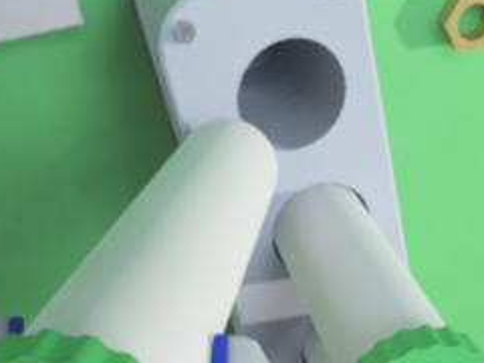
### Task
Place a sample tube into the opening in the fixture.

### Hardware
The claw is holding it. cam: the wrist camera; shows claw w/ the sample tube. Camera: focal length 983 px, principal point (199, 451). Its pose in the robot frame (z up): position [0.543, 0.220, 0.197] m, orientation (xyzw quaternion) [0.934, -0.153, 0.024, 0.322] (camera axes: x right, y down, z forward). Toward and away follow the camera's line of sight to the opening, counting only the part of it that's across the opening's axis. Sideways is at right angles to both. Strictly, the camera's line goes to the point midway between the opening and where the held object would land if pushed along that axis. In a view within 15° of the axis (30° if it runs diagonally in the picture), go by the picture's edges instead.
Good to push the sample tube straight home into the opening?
Not yet. Tilt the sample tube's back end 10.1° right and 16.1° away from the camera, pivoting on its tip. Shift the sample tube 16.9 mm right and 3.3 mm towards the camera. Then slide it straight in.
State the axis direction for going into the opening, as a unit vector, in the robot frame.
[0.00, 0.00, -1.00]
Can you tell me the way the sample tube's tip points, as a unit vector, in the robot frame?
[0.24, -0.22, -0.95]
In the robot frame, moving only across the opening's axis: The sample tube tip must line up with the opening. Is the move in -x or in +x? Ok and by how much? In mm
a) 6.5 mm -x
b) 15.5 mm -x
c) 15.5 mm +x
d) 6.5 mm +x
c
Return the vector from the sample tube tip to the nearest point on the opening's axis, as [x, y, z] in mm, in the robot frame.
[15.5, 7.5, 0.0]
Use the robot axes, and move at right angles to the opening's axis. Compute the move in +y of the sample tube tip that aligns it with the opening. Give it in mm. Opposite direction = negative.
7.5
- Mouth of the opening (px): (291, 95)
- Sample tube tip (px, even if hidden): (227, 170)
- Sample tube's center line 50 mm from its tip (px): (183, 247)
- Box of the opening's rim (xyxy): [237, 37, 346, 150]
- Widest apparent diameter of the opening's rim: 117 px
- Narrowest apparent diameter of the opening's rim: 105 px
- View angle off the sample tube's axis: 14.4°
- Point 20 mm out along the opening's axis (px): (317, 132)
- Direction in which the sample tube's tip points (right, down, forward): [0.15, -0.47, 0.87]
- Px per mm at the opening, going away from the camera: 5.2
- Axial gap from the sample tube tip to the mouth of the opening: 5.4 mm
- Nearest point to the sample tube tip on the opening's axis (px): (298, 105)
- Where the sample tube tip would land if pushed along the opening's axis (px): (222, 159)
